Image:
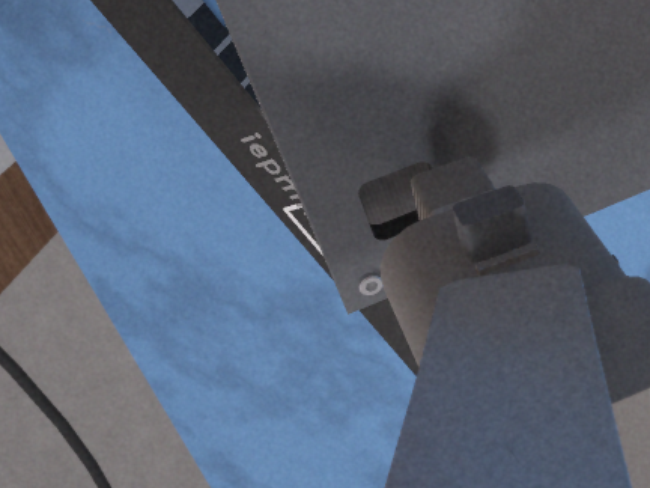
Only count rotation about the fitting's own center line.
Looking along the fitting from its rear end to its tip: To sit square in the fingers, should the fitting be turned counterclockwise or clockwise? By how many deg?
Counterclockwise, 3.9°
